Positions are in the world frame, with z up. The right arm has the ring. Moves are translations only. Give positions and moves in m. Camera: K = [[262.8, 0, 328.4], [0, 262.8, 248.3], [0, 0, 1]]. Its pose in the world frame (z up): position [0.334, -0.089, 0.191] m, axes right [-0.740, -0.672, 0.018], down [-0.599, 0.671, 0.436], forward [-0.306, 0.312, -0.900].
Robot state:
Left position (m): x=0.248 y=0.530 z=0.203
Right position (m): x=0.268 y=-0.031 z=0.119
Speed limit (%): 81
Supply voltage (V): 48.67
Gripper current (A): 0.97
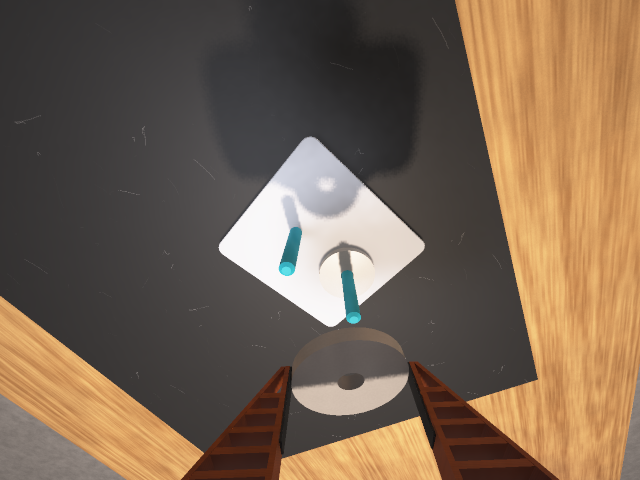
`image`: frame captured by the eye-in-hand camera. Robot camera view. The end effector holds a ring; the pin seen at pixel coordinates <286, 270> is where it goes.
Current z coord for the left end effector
0.203
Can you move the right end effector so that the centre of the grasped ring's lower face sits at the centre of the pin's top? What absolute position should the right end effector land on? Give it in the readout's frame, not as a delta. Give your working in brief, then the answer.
Now at x=0.268 y=-0.031 z=0.119
Move by x=0.031 y=0.011 z=-0.054
x: 0.268 + 0.031 = 0.299
y: -0.031 + 0.011 = -0.020
z: 0.119 - 0.054 = 0.065
Answer: x=0.299 y=-0.020 z=0.065
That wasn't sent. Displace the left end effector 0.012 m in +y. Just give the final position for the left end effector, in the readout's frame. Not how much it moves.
x=0.248 y=0.542 z=0.203
